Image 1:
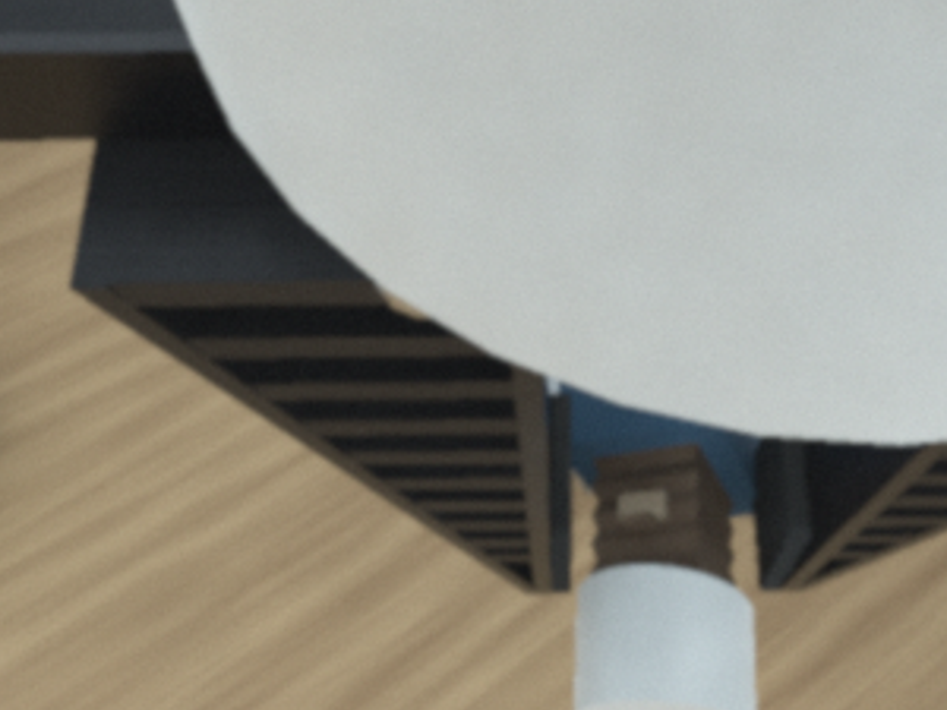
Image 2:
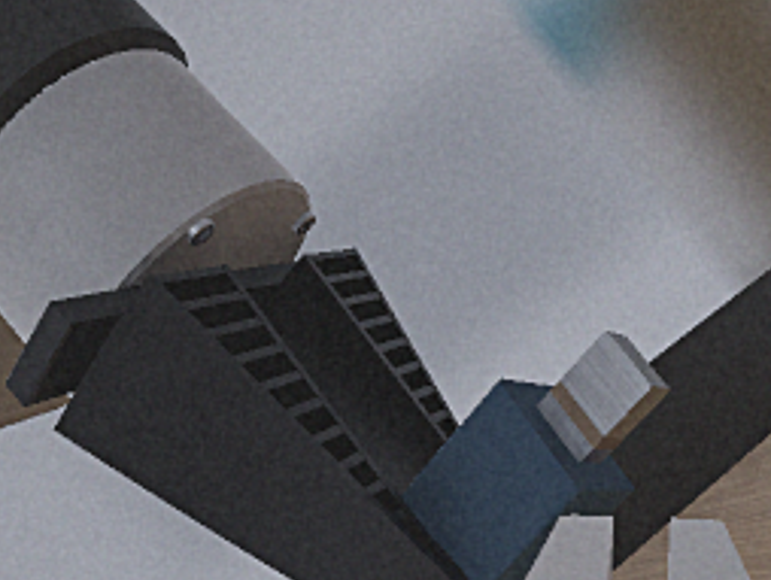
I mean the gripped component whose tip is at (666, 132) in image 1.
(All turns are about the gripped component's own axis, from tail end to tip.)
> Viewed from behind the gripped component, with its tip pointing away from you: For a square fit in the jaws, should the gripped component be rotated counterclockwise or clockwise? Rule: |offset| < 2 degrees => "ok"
Clockwise
